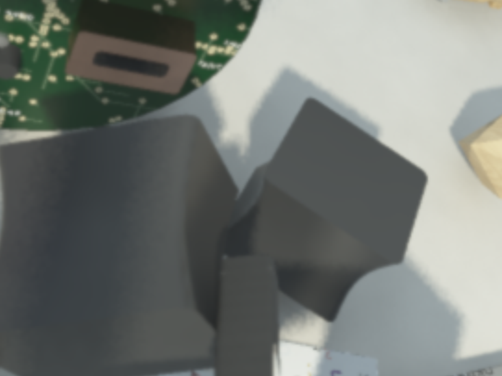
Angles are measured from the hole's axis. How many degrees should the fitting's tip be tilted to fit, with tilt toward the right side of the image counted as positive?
-2.7°
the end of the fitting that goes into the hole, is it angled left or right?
right
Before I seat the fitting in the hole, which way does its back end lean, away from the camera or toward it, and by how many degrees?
Away from the camera, by 3.6 degrees.
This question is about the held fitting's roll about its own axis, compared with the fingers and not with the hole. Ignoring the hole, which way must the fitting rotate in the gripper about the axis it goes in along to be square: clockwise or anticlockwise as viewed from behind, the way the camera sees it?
clockwise
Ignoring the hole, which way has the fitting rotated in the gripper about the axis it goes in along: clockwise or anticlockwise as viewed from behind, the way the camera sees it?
anticlockwise
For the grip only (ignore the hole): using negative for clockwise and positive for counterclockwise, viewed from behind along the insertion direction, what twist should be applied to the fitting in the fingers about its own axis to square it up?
-6.0°
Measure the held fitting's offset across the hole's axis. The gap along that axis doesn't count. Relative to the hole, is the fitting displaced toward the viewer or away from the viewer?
Toward the viewer
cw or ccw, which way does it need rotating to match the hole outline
cw
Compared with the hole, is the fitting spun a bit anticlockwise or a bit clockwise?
anticlockwise
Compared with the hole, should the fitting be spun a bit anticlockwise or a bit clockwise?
clockwise
